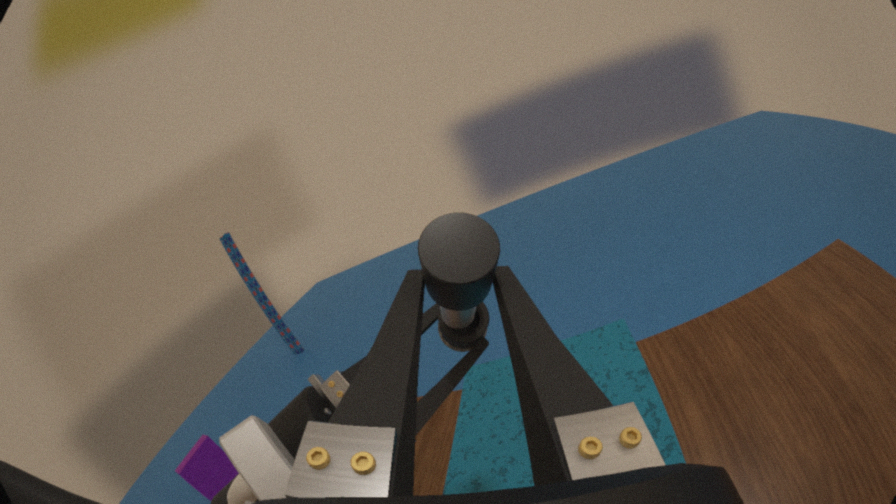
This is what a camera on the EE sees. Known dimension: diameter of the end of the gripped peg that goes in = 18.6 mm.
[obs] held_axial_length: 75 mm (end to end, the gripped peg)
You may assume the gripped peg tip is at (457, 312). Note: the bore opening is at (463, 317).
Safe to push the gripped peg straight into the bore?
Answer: No. Swing the gripped peg's back end 3.7 deg down in the image, pivoting on its leading end. Shift the gripped peg 3 mm right and 1 mm down in the image. Then guide it straight in.
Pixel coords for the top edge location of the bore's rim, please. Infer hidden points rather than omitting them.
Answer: (463, 301)
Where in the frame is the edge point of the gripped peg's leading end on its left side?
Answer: (441, 312)
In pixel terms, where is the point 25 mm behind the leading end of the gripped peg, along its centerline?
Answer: (458, 297)
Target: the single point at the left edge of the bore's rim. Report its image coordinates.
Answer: (447, 317)
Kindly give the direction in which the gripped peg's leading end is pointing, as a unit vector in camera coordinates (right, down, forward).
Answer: [0.01, 0.47, 0.88]
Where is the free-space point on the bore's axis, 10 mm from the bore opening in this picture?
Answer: (464, 313)
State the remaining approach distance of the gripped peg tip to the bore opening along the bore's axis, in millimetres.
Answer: Can't tell exactly from nearly end-on: probably 3 to 22 mm. A side view would settle it.
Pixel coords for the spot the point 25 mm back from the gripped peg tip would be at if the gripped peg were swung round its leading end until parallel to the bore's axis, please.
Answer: (458, 300)
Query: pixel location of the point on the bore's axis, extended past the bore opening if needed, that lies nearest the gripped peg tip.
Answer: (464, 314)
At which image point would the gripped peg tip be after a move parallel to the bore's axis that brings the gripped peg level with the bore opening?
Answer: (457, 315)
